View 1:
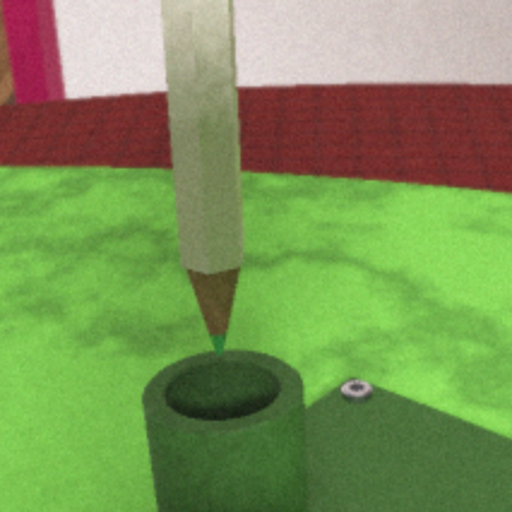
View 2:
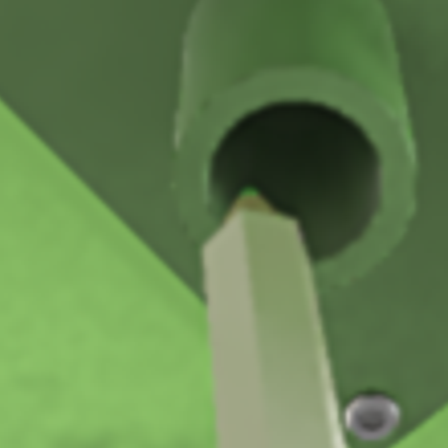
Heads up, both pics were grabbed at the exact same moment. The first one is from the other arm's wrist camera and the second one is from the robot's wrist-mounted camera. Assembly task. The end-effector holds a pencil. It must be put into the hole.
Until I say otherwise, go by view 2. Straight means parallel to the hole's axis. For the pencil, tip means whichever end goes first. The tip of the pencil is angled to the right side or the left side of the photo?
It is angled to the left side.
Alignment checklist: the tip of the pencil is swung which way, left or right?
left
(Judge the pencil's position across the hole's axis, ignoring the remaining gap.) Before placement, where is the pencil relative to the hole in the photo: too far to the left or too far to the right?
It's too far to the left.
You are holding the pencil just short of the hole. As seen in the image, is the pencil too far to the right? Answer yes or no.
No
